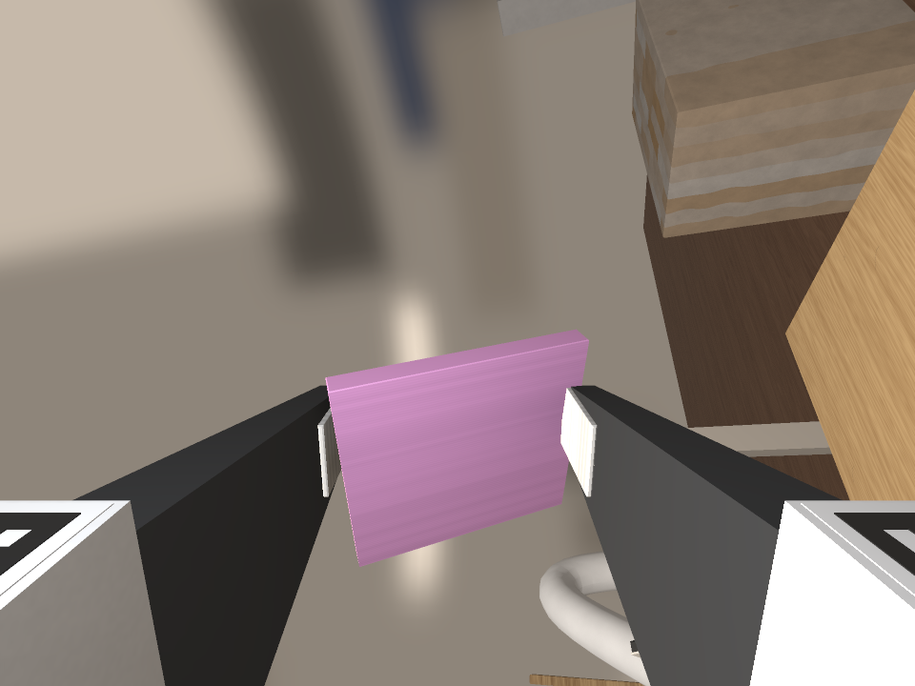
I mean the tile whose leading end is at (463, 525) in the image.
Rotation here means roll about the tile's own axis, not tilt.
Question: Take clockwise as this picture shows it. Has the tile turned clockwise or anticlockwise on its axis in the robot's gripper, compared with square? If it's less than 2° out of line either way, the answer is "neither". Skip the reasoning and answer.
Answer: Anticlockwise
